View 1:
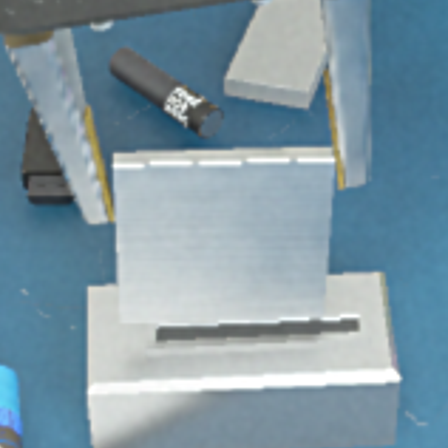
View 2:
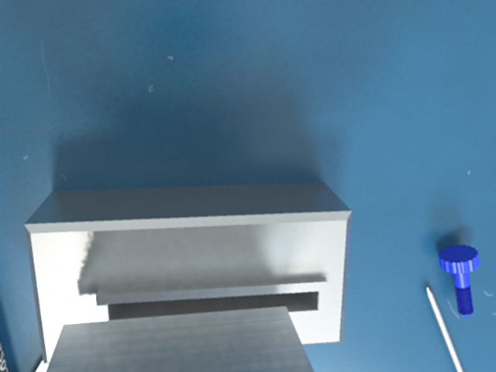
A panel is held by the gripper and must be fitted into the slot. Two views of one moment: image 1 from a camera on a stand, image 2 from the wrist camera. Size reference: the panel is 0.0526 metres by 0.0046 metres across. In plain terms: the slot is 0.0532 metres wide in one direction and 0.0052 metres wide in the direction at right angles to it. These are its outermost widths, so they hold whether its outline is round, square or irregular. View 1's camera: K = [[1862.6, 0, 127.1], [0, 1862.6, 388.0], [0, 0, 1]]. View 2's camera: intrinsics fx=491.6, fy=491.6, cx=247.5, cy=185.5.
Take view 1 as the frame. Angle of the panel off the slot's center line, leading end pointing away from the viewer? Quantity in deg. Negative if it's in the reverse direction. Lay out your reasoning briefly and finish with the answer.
If it were straight, the panel would be seen about 44° from end-on
It's seen about 44° from end-on
Its rear end leans 44 - 44 = 0°
=> 0
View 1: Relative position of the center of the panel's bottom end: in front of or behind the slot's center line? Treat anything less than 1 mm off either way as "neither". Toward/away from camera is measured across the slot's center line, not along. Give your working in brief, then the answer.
View 1: leading end at (221,315), slot at (257,328)
View 2: leading end at (178,322), slot at (215,307)
Let g be the gap along the axis, d the offset away from view 1's camera, and s the offset to the right in view 1
s ≈ -9.3 mm
In view 1 it looks 3.6 mm out along the axis: 0.68 g + 0.73 d + 0.01 s = 3.6
In view 2 it looks 2.4 mm out along the axis: 0.51 g - 0.85 d + 0.11 s = 2.4
Solving: g = 5.9 mm, d = -0.5 mm
=> neither
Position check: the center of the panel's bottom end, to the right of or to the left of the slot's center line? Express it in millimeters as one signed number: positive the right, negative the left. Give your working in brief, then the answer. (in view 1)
Leading end at (221,315), slot at (257,328)
Gap along the axis ≈ 5.9 mm
Pushed straight in, it lands at (221,330)
Its miss has a component of 35.7 px to the left
Scale that way ≈ 3.83 px/mm
Offset = 35.7 / 3.83 = 9.3 mm
=> -9.3
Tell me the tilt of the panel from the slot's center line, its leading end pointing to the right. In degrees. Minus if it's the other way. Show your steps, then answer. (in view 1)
Leading end at (221,315)
50 mm back along its center line: (223,170)
If it were straight, that would be at (217,170)
The difference has a component of 5.9 px to the right
At about 4.18 px/mm, that's 5.9 / 4.18 = 1.4 mm
Its rear end leans asin(1.4 / 50) = 2° that way, so its leading end points to the left
=> -2
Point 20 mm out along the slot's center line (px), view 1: (257,274)
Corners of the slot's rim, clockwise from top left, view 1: (155,326), (358,316), (360,331), (156,340)
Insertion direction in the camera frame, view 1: [0.06, 0.66, 0.75]
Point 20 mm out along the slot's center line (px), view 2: (221,356)
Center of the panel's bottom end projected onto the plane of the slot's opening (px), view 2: (178,309)
